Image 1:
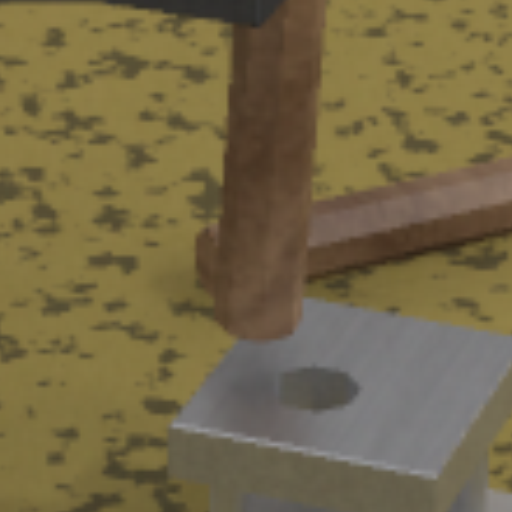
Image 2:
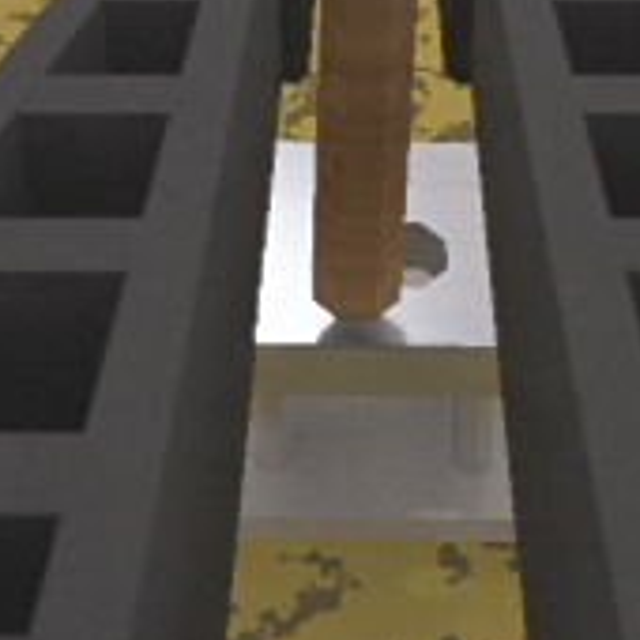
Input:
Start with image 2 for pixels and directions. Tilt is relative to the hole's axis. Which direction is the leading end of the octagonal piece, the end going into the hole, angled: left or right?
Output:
left

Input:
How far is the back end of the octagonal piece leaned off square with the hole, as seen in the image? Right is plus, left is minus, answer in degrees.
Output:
2°

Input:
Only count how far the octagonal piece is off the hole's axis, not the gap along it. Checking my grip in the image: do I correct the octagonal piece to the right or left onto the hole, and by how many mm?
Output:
Right, 5.6 mm

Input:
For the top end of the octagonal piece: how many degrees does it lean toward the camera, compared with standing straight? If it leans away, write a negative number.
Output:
-4°

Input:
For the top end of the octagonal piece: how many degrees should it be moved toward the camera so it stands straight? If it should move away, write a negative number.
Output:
+4°

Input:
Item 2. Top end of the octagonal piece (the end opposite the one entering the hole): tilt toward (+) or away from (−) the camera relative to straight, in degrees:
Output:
-4°

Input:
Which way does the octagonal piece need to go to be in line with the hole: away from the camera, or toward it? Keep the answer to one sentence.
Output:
It needs to go away from the camera.

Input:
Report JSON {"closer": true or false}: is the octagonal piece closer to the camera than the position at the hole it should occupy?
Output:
{"closer": true}
